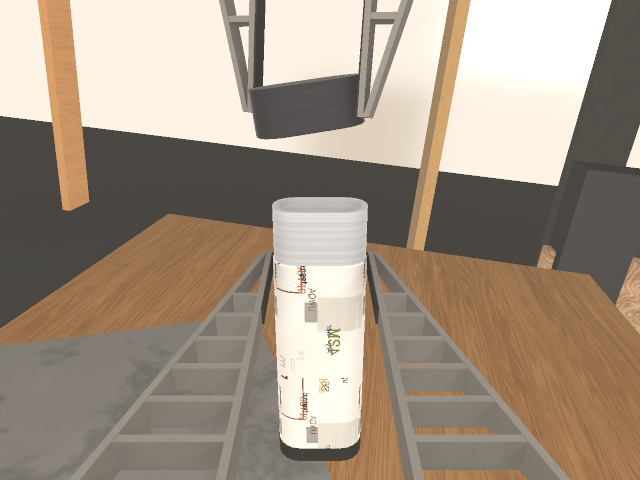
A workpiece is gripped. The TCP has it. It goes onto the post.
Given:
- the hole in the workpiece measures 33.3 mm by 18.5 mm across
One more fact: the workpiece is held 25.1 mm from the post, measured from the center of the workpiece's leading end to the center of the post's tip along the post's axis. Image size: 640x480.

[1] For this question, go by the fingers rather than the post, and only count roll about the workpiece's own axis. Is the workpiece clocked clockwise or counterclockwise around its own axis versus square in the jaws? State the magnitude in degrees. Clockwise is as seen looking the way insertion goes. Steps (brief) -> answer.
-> Across its leading end, its midline runs from (256, 137) to (362, 120)
Square in the fingers, that would run from (262, 132) to (363, 124)
So it's rolled about 31° counterclockwise
Answer: 31° counterclockwise

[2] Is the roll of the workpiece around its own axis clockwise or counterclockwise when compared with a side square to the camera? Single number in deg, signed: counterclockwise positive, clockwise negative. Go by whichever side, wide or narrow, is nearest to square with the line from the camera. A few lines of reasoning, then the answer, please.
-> Across its leading end, its midline runs from (256, 137) to (362, 120)
Square to the camera, that would run from (256, 136) to (364, 121)
So it's rolled about 9° counterclockwise
Answer: 9

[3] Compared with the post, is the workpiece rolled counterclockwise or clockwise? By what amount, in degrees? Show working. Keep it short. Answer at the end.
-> Across its leading end, its midline runs from (256, 137) to (362, 120)
Matched to the post, that would run from (256, 136) to (364, 121)
So it's rolled about 11° counterclockwise
Answer: 11° counterclockwise

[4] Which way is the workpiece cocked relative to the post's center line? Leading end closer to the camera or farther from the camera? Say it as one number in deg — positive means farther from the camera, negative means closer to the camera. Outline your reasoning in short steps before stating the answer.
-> If it were straight, the workpiece would be seen about 81° from end-on
It's seen about 82° from end-on
Its tail end leans 82 - 81 = 1° farther from the camera, so its leading end points closer to the camera
Answer: -1

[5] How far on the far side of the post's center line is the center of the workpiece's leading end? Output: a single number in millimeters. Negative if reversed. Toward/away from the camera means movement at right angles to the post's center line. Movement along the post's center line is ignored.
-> 2.6

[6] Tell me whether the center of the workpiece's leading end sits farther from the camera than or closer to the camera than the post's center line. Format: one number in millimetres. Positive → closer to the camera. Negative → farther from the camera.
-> -2.6
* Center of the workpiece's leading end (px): (310, 129)
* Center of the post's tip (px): (320, 204)
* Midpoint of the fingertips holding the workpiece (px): (306, 114)
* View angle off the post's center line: 72°
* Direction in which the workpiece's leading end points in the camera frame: [0.13, 0.92, 0.36]
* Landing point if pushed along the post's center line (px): (311, 202)
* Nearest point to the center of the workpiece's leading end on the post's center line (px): (319, 130)
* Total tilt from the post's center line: 7°
